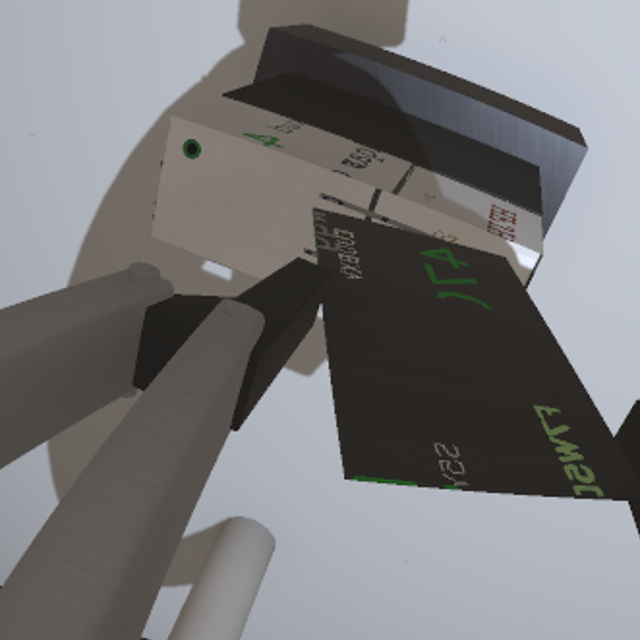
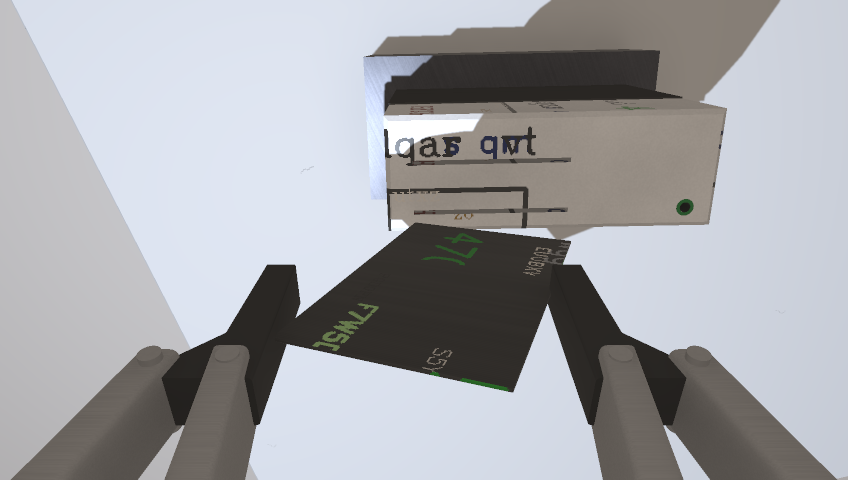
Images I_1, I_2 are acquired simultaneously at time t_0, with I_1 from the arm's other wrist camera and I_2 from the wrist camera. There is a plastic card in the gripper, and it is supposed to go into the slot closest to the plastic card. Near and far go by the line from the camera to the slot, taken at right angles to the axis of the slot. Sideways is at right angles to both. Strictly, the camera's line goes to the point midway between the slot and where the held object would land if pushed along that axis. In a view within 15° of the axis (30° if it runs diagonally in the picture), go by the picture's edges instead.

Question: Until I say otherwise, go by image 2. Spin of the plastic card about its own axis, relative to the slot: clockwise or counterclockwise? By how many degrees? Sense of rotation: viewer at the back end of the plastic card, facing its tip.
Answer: 1° clockwise
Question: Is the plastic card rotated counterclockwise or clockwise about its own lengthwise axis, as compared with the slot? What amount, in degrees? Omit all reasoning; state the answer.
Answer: 1° clockwise
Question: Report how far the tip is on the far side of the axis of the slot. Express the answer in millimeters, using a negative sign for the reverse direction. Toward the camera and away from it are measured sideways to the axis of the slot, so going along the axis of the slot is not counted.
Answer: 3.2
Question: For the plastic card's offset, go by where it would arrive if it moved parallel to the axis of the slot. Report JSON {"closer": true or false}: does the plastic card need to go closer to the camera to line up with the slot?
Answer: {"closer": true}
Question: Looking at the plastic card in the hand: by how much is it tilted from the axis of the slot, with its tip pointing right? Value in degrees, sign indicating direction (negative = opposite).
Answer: 20
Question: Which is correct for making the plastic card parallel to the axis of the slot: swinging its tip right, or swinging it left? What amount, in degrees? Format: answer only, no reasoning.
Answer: 20° left
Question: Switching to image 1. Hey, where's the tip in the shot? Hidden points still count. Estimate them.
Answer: [414, 233]
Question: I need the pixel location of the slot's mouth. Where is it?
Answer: [410, 229]
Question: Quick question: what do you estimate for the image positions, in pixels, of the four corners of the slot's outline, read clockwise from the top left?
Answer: [323, 193], [500, 262], [498, 267], [321, 198]
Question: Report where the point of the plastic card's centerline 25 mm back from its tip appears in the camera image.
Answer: [433, 283]
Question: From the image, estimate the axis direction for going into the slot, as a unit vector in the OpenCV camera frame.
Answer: [0.08, -0.52, 0.85]
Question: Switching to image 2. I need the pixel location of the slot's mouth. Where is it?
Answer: [490, 211]
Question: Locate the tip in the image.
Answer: [489, 232]
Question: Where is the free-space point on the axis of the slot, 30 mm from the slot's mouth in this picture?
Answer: [501, 239]
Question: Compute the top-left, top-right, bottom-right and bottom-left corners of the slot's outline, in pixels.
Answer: [415, 210], [565, 207], [565, 211], [416, 214]
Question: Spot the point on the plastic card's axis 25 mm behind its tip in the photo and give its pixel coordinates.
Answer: [468, 258]
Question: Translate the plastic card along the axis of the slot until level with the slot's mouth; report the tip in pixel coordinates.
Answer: [486, 221]
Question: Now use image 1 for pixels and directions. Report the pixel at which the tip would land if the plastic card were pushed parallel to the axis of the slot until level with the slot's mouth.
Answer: [421, 219]
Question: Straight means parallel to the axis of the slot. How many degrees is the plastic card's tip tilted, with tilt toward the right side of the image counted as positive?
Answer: -21°
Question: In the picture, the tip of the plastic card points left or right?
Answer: left
